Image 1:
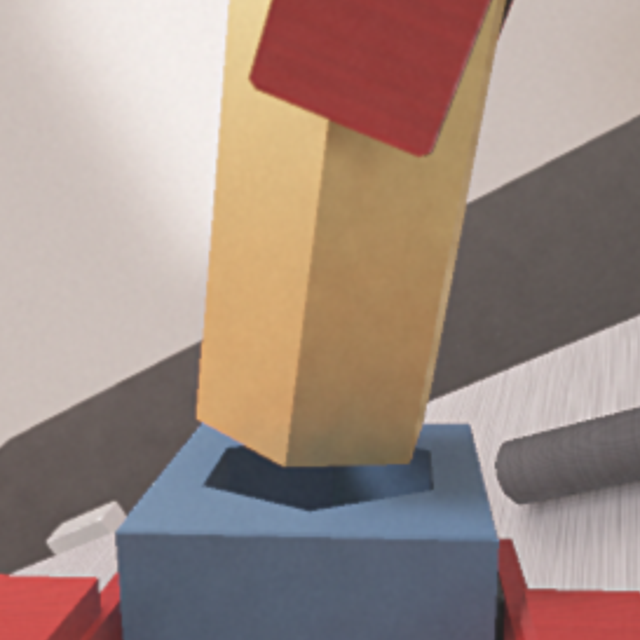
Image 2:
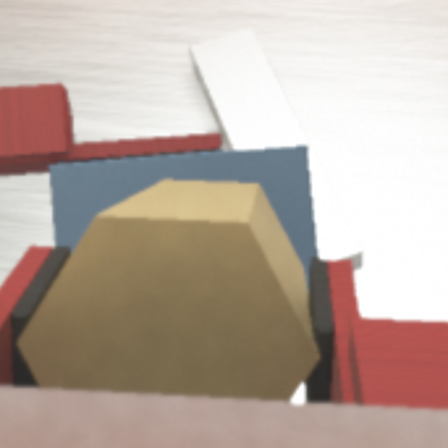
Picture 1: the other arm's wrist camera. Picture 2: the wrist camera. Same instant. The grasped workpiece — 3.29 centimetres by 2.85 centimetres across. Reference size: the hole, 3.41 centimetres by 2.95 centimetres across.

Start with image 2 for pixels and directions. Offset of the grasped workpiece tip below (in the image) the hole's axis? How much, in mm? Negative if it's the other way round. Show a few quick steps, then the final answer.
Tip at (208, 263), hole at (189, 272)
Gap along the axis ≈ 5.9 mm
Pushed straight in, it lands at (207, 263)
Its miss has a component of 8.3 px toward the top of the picture
Scale that way ≈ 5.58 px/mm
Offset = 8.3 / 5.58 = 1.5 mm
Answer: -1.5
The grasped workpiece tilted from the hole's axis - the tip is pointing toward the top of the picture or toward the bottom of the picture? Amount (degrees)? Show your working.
Tip at (208, 263)
50 mm back along its center line: (182, 317)
If it were straight, that would be at (226, 252)
The difference has a component of 64.9 px toward the bottom of the picture
At about 7.98 px/mm, that's 64.9 / 7.98 = 8.1 mm
Its tail end leans asin(8.1 / 50) = 9° that way, so its tip points toward the top of the picture
Answer: Up, 9°
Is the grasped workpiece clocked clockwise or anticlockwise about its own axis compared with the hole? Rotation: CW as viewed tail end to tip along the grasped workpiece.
Clockwise
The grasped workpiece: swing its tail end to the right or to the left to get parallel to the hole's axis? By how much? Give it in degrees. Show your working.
Tip at (208, 263)
50 mm back along its center line: (182, 317)
If it were straight, that would be at (226, 252)
The difference has a component of 44.1 px to the left
At about 7.92 px/mm, that's 44.1 / 7.92 = 5.6 mm
Its tail end leans asin(5.6 / 50) = 6° that way, so its tip points to the right
Answer: Right, 6°
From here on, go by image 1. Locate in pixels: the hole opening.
(322, 467)
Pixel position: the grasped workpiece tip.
(315, 418)
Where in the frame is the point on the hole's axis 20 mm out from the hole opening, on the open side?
(320, 319)
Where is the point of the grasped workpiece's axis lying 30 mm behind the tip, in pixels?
(346, 195)
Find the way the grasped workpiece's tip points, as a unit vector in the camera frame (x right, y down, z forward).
[-0.14, 0.89, 0.43]
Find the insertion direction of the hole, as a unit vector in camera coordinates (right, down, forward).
[0.01, 0.95, 0.31]
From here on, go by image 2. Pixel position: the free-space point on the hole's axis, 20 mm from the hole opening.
(193, 270)
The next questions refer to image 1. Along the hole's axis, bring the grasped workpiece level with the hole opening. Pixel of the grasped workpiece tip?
(316, 459)
